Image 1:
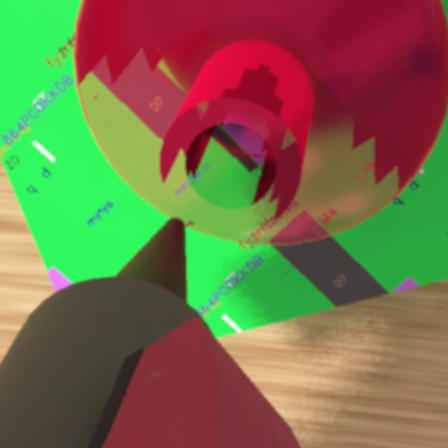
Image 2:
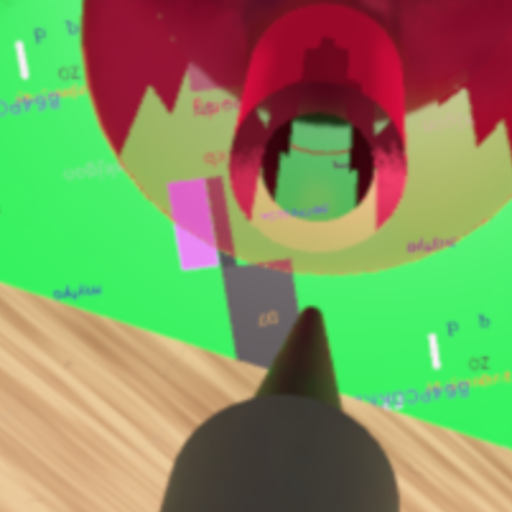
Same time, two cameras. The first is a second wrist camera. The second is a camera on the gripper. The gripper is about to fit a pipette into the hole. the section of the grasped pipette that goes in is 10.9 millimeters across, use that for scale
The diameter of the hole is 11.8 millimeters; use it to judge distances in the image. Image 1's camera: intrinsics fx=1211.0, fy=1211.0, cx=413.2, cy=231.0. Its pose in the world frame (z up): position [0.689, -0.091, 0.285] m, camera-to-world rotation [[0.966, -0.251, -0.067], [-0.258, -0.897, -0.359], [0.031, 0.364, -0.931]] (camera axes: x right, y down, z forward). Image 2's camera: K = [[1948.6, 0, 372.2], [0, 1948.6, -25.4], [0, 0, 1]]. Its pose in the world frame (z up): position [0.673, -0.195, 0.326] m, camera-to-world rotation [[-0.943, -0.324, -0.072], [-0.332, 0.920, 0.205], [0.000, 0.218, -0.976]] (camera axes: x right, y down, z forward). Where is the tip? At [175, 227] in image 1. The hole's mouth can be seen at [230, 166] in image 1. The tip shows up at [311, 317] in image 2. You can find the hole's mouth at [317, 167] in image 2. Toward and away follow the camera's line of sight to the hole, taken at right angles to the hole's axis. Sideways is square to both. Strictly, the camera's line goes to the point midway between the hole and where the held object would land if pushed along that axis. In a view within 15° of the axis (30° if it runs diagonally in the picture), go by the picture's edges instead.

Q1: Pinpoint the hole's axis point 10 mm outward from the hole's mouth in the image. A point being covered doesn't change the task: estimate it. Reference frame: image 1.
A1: [221, 192]

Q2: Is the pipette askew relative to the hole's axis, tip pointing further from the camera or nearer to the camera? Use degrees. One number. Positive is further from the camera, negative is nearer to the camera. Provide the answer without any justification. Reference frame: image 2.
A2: 0

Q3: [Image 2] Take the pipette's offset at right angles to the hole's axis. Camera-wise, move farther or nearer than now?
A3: Nearer

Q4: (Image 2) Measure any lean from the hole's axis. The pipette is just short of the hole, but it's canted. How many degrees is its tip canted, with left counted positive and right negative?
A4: -2°

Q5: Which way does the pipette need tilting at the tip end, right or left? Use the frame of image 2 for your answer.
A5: Left

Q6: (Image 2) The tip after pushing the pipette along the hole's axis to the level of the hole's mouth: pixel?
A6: [320, 204]

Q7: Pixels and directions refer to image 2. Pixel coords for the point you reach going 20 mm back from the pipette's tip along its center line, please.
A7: [296, 417]

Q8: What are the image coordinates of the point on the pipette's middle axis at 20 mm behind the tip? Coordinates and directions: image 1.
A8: [145, 303]

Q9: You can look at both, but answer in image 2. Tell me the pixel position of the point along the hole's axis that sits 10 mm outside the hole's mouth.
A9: [315, 199]

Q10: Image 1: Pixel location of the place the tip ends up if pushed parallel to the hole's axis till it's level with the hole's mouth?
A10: [210, 143]
